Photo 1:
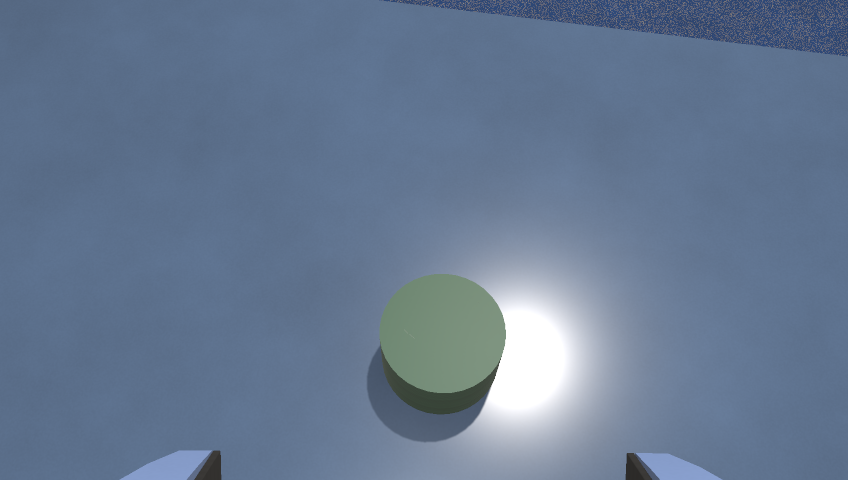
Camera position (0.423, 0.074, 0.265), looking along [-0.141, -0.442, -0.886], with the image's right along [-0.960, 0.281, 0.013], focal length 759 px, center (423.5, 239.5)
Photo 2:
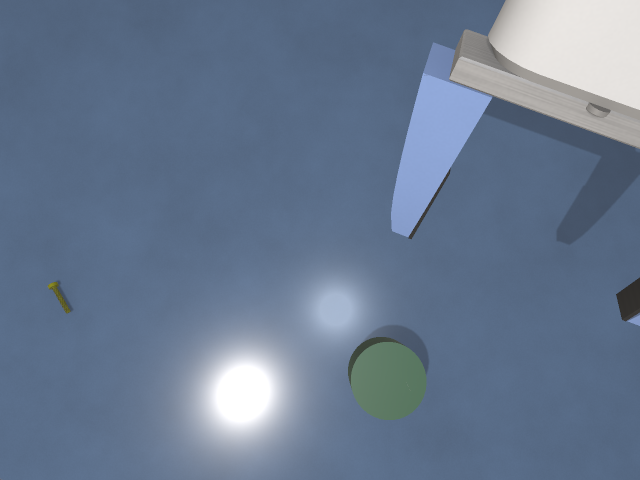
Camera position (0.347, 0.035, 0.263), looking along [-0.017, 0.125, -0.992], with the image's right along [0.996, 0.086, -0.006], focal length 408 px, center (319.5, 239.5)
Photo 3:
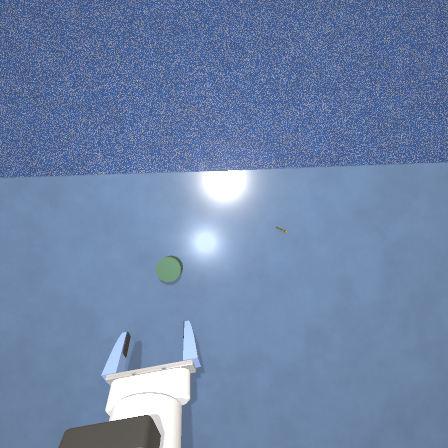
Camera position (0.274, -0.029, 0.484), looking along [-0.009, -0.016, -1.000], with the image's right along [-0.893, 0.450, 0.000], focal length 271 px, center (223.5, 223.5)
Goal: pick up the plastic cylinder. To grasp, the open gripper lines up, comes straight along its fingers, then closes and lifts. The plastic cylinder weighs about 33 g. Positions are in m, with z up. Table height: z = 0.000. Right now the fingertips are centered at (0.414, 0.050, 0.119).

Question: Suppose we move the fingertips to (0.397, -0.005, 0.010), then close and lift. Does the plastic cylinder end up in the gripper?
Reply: Yes.

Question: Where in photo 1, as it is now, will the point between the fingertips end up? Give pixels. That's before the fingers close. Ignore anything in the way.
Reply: (423, 368)

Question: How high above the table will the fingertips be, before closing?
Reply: 0.010 m

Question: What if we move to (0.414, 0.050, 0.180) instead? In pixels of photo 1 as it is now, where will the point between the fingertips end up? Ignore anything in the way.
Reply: (430, 382)

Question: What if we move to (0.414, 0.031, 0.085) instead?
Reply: (399, 427)

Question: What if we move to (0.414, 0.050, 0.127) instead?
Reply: (424, 471)
